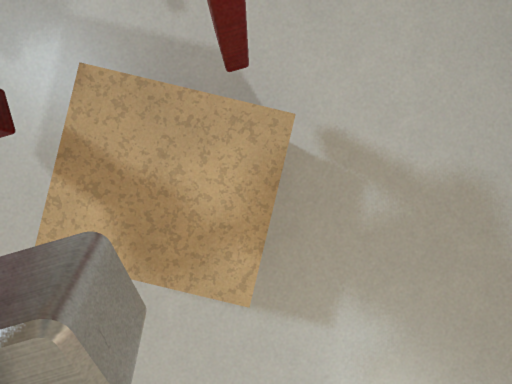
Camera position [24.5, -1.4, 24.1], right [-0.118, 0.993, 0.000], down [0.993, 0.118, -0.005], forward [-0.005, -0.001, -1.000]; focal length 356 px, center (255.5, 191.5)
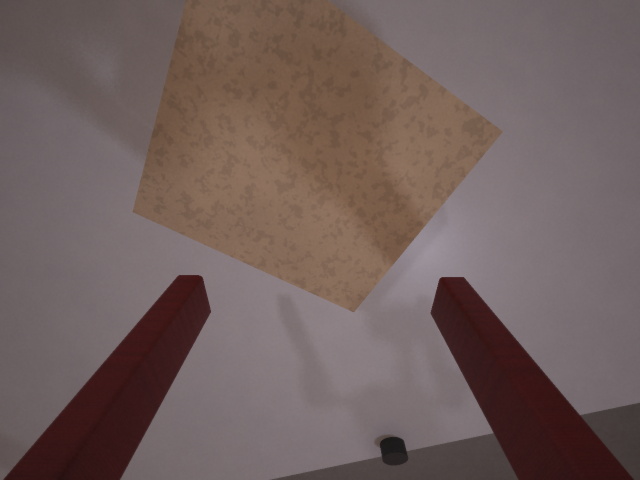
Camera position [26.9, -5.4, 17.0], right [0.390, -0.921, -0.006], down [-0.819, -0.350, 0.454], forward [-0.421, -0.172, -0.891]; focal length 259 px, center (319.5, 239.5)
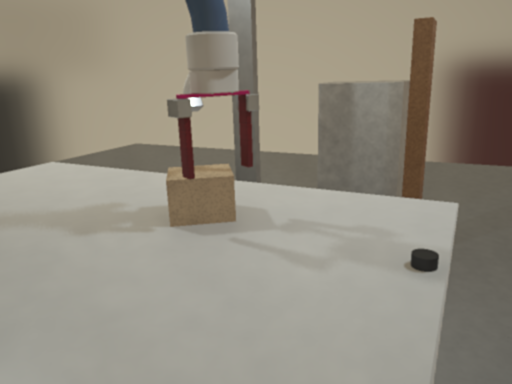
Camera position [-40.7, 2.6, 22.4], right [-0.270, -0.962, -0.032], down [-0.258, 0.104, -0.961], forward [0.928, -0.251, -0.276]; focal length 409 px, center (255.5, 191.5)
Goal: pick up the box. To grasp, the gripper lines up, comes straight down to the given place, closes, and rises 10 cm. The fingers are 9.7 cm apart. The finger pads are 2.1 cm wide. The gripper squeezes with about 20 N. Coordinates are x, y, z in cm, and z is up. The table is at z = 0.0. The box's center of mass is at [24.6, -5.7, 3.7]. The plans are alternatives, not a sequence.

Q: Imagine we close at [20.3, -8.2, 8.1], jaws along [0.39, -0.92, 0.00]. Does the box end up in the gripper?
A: No

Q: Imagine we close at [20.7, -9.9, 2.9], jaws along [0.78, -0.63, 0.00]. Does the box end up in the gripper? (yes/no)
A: no
